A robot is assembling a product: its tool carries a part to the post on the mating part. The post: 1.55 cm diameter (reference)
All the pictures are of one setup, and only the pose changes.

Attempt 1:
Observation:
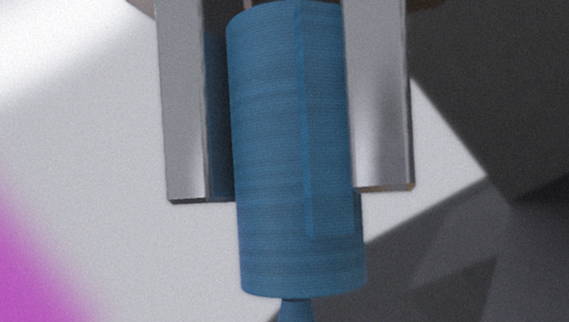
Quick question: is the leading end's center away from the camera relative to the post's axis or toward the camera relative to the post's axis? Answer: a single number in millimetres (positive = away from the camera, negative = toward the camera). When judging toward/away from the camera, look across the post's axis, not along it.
-1.0

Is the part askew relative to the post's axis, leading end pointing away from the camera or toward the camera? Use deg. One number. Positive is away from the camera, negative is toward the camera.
-1.3

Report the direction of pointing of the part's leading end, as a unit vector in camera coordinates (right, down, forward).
[0.06, 1.00, 0.01]

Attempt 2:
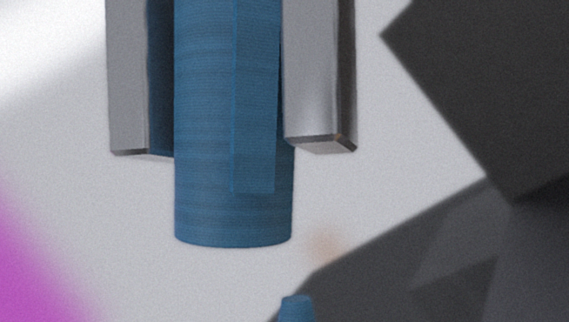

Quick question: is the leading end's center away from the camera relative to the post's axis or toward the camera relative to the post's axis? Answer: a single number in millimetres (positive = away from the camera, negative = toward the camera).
4.5

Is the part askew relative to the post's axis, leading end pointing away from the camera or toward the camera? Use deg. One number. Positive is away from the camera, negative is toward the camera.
5.6

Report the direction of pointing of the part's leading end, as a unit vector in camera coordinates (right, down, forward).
[-0.04, 0.99, 0.12]

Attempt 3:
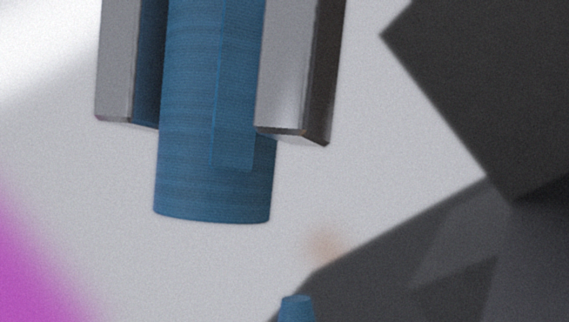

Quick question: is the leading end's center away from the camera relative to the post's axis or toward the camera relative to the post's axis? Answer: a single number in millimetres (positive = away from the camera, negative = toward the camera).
5.8

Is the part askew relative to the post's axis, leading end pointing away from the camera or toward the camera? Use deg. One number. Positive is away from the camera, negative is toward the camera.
3.4

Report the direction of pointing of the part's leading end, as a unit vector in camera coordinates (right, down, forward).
[-0.11, 0.99, 0.08]

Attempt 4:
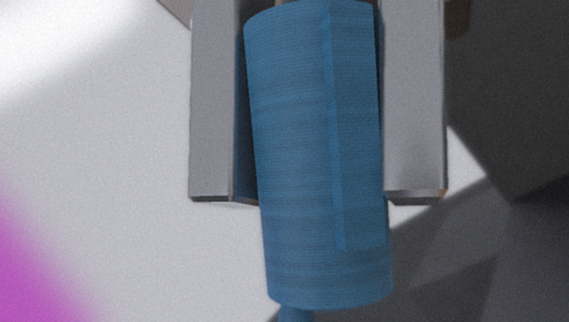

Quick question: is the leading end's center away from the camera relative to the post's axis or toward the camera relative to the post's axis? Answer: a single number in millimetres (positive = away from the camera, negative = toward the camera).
-0.8

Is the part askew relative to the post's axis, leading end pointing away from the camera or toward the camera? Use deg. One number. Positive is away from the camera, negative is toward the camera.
4.3

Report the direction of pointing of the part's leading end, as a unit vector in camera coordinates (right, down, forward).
[0.08, 0.99, 0.10]

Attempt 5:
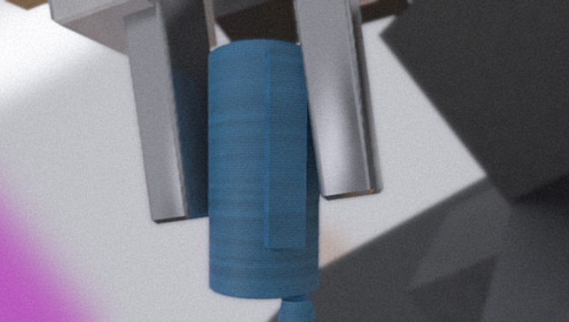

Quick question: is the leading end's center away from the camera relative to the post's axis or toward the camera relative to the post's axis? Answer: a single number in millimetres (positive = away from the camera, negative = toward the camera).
7.7

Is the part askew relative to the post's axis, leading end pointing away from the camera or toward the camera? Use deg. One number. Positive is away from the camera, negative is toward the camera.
0.7

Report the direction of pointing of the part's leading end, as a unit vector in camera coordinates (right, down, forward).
[-0.01, 1.00, 0.04]

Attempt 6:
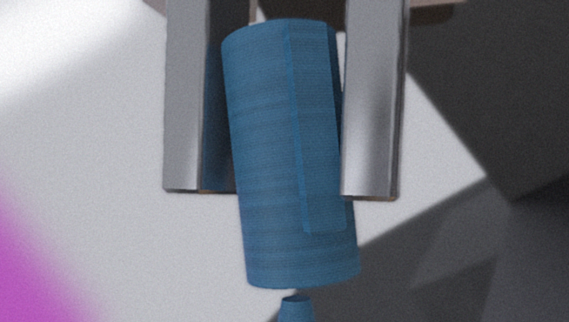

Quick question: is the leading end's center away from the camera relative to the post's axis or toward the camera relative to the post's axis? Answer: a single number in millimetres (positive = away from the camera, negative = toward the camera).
5.0

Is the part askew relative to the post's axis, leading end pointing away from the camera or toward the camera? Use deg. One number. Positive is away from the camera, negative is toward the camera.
-0.2

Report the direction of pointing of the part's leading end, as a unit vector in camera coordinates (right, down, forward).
[0.11, 0.99, 0.03]

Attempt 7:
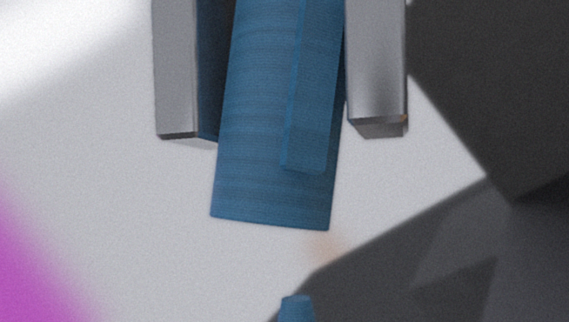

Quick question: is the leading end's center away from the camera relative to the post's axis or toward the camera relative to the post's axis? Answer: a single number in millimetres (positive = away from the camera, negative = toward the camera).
1.6

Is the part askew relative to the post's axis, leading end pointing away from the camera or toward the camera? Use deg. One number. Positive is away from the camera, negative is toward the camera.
-2.7

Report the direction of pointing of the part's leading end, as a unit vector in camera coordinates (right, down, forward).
[-0.13, 0.99, -0.02]
